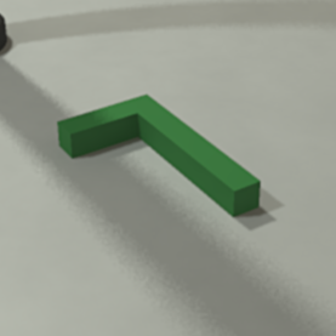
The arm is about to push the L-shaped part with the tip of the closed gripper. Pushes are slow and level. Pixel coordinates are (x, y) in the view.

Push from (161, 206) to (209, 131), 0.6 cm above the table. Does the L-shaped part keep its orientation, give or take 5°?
No
